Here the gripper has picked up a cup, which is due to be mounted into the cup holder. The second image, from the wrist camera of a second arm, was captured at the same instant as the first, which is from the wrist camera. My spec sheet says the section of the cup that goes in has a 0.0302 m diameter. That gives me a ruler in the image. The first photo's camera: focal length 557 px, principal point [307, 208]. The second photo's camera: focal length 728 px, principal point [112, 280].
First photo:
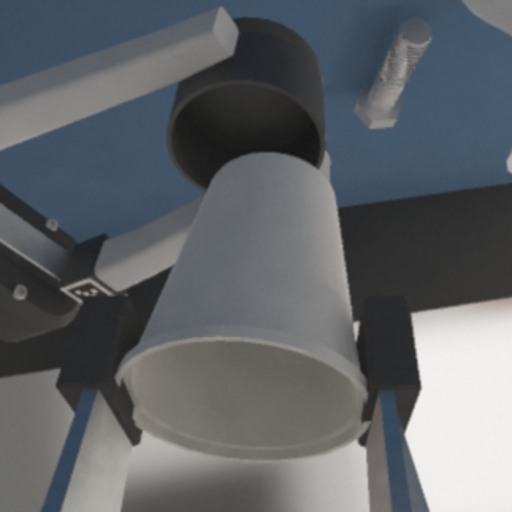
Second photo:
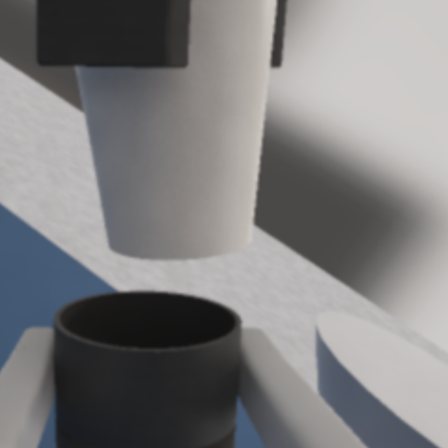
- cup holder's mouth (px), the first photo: [246, 147]
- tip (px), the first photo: [272, 202]
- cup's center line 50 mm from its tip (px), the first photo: [244, 400]
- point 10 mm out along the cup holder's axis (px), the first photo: [243, 174]
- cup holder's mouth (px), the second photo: [147, 317]
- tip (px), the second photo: [178, 240]
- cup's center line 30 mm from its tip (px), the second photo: [173, 96]
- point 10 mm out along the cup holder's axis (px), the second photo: [148, 272]
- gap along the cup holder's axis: 1.58 cm
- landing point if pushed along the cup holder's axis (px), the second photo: [176, 311]
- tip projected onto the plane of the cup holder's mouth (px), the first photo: [274, 158]

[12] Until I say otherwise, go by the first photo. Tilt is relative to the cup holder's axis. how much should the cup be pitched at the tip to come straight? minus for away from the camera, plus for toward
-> +2°

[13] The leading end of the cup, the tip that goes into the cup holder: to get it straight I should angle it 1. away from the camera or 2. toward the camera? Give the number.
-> 2

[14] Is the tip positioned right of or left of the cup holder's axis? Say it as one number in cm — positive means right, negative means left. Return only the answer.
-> 0.72

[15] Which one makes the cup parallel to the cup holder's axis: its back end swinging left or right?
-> right

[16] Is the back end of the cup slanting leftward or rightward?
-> It slants leftward.

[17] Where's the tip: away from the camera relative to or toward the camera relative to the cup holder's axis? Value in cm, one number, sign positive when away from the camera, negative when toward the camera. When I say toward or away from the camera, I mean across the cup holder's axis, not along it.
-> 0.29

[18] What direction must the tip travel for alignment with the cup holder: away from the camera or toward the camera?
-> toward
